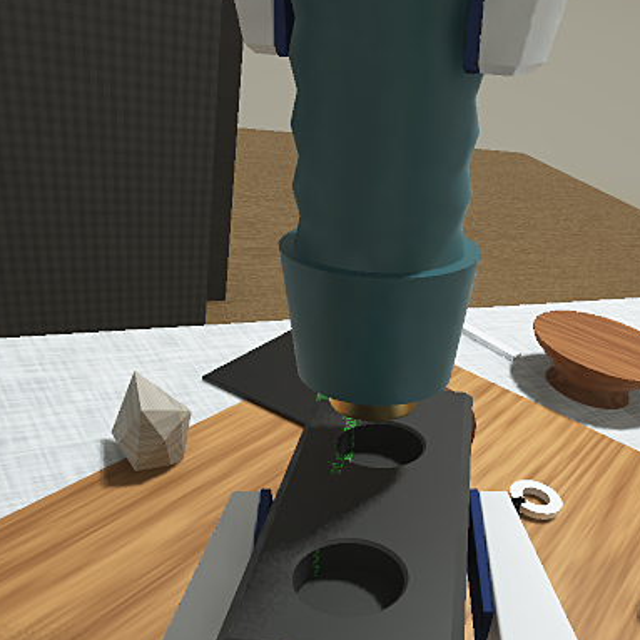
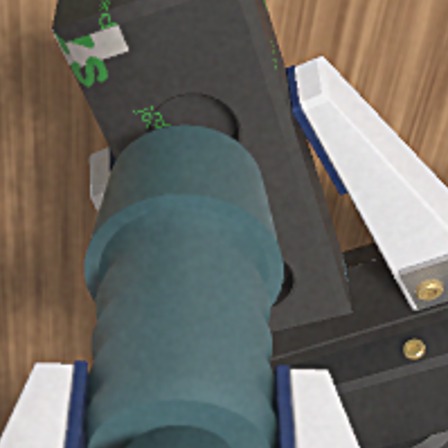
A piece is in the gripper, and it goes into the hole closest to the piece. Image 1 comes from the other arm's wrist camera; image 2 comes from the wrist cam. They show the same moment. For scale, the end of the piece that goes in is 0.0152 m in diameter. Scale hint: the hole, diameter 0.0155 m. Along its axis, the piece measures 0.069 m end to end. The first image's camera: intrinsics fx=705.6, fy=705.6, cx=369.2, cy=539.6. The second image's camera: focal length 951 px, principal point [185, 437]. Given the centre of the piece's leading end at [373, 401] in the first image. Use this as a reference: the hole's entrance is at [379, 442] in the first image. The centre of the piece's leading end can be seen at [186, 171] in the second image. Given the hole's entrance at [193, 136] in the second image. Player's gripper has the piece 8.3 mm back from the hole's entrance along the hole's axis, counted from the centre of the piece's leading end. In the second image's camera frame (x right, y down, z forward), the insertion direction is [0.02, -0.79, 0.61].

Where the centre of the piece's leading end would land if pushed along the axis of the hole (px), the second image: [187, 141]
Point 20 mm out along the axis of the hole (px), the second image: [191, 212]
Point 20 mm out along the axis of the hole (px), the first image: [384, 334]
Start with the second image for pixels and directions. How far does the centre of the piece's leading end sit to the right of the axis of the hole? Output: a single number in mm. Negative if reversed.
-1.1
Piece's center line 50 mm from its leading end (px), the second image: [180, 401]
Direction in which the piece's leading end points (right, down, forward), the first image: [-0.04, 0.79, 0.62]
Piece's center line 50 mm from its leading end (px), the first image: [388, 41]
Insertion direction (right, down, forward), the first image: [-0.03, 0.78, 0.62]
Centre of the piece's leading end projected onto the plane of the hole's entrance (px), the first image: [371, 443]
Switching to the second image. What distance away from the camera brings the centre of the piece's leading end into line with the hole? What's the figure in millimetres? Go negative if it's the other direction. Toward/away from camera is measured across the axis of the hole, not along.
-1.0
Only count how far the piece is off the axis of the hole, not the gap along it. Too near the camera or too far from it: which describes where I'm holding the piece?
Too far from it.
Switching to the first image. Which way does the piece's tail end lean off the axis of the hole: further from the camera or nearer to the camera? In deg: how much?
0°
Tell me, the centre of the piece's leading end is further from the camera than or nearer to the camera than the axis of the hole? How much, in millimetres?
Nearer, 0.4 mm
